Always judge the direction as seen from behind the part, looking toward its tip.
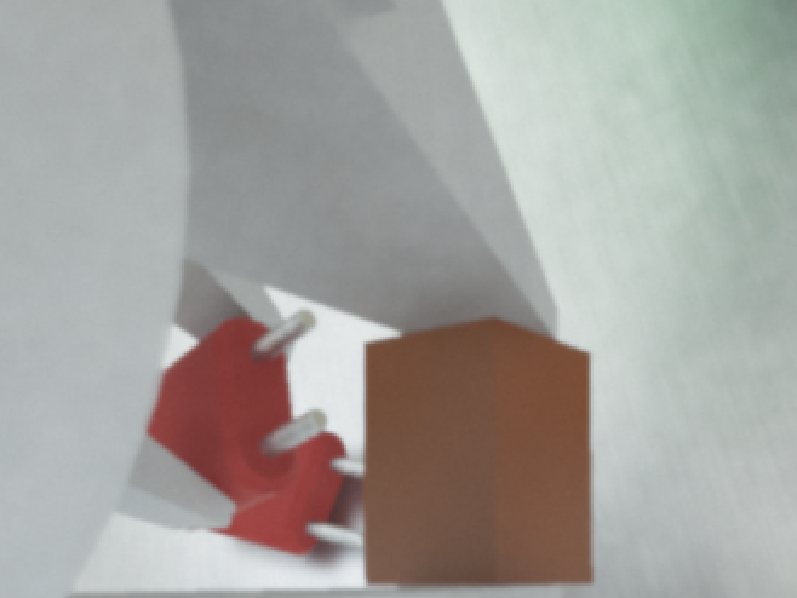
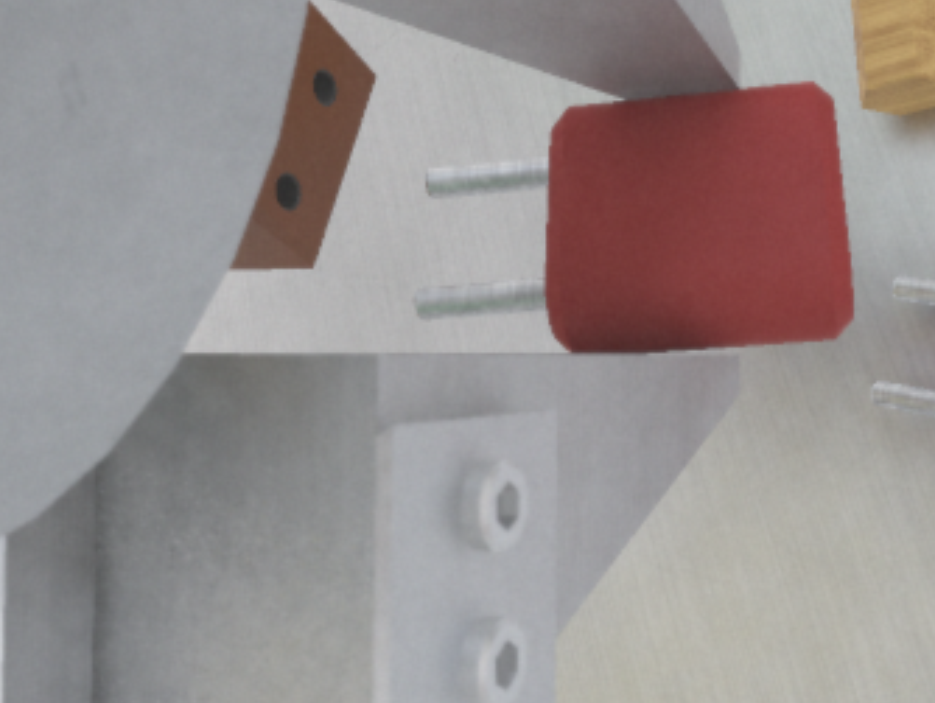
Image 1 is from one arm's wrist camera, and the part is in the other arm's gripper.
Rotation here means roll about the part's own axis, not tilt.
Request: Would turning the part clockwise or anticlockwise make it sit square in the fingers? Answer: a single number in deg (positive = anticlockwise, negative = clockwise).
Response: 25
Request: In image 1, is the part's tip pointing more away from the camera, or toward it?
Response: Toward
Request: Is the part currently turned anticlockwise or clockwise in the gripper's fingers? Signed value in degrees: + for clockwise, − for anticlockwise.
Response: 25
